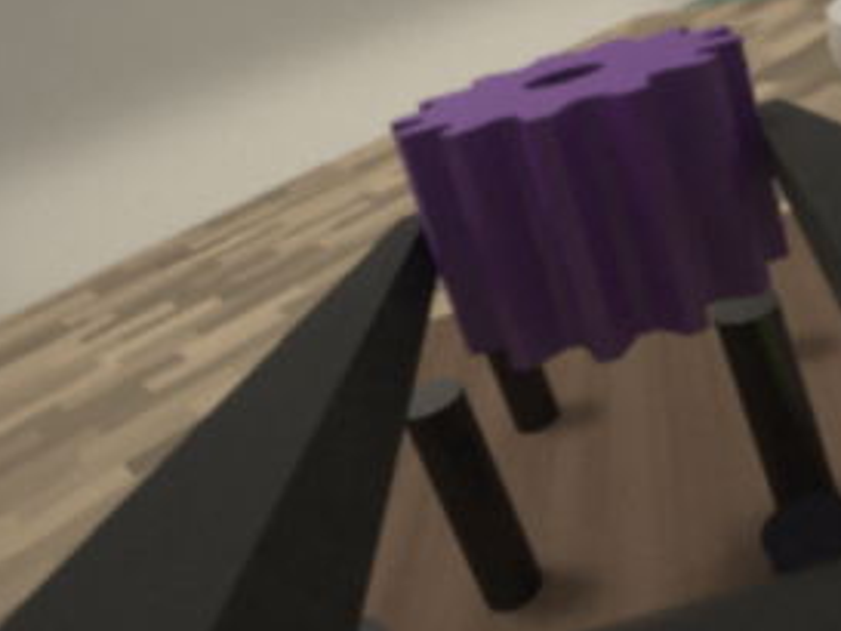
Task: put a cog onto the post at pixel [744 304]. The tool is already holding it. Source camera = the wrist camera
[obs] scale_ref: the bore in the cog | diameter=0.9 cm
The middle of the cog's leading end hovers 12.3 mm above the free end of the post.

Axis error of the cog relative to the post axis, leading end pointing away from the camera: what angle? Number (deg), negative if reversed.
-1
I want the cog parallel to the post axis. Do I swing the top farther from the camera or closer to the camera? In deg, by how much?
1° closer
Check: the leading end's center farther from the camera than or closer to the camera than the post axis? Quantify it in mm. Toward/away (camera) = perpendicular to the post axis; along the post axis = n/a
10 mm closer
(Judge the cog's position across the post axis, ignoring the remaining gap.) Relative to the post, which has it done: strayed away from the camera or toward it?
toward
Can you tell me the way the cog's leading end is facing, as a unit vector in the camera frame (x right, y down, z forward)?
[0.25, 0.93, 0.26]
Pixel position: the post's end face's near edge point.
[752, 319]
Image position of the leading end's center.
[621, 280]
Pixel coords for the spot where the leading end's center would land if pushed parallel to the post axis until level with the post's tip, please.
[654, 374]
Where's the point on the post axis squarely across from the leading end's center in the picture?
[716, 215]
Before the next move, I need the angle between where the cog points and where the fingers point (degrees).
95
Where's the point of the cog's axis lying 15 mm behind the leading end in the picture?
[585, 153]
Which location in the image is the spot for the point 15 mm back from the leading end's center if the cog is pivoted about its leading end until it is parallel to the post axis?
[577, 156]
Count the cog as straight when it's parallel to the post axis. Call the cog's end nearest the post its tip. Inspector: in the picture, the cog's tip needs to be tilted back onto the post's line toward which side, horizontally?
Right
